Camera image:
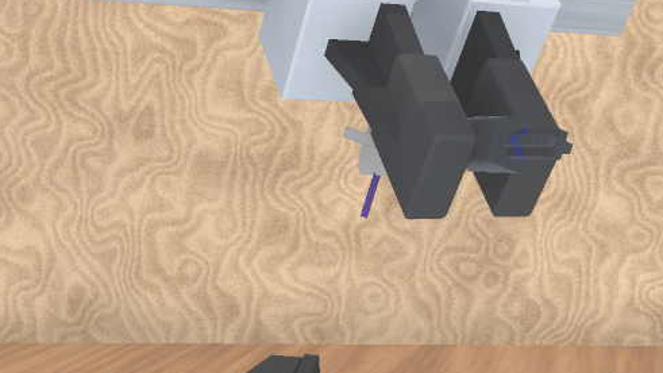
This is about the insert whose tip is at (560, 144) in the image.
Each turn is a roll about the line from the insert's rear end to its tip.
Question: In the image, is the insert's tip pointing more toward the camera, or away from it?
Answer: toward
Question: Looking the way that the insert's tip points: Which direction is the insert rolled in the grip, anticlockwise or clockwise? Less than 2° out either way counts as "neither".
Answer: anticlockwise
